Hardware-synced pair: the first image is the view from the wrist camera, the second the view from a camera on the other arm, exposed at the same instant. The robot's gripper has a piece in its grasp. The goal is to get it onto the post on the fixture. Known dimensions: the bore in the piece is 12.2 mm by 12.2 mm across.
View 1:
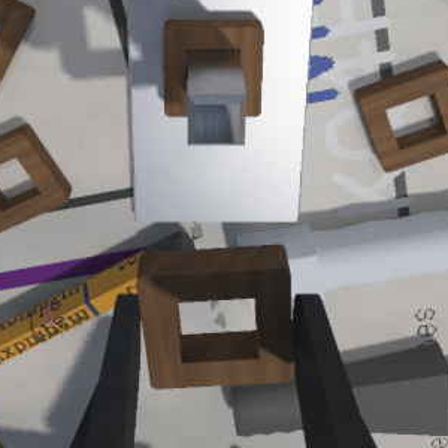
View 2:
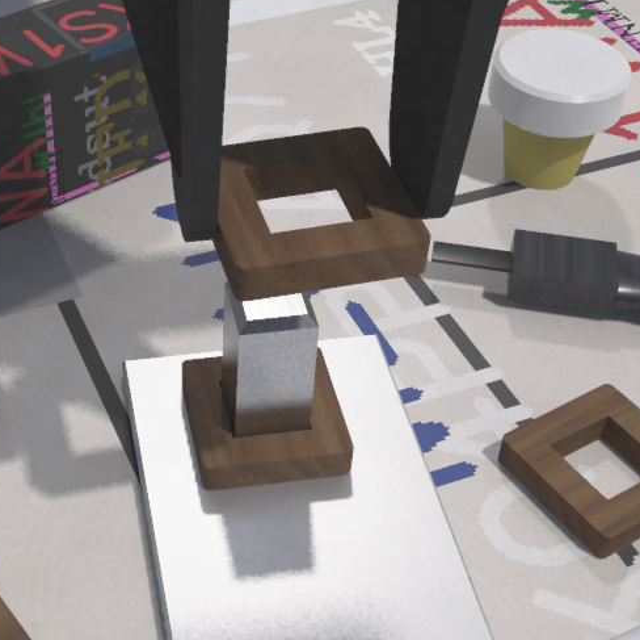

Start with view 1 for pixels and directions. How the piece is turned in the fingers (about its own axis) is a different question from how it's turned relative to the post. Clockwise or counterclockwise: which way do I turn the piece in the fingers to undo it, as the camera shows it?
clockwise
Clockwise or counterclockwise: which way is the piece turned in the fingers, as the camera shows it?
counterclockwise
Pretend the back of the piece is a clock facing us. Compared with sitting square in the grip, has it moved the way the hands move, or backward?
It has moved backward, 4°.
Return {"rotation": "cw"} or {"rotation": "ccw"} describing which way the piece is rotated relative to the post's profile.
{"rotation": "ccw"}
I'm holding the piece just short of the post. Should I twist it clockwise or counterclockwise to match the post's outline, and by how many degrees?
Clockwise, 4 degrees.
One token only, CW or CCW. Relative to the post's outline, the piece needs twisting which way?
CW
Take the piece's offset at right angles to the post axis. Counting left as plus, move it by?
-1.9 mm
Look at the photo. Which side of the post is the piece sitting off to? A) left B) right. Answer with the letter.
A
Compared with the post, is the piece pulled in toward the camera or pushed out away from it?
Pushed out
